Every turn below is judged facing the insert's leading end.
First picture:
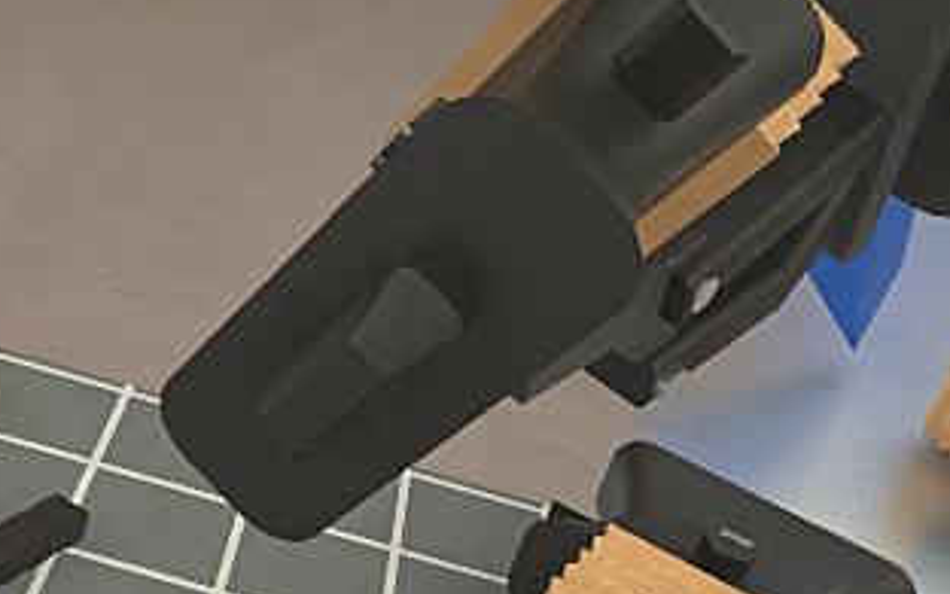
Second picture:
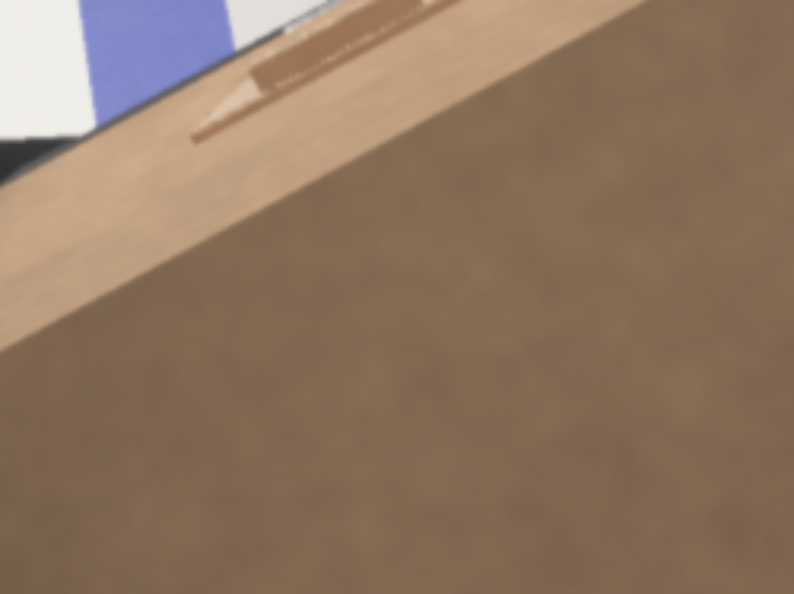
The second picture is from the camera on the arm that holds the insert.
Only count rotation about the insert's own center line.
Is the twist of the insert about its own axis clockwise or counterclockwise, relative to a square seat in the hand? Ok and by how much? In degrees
29° clockwise
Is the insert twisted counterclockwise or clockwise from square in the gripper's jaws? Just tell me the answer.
clockwise
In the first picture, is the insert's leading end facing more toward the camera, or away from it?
toward
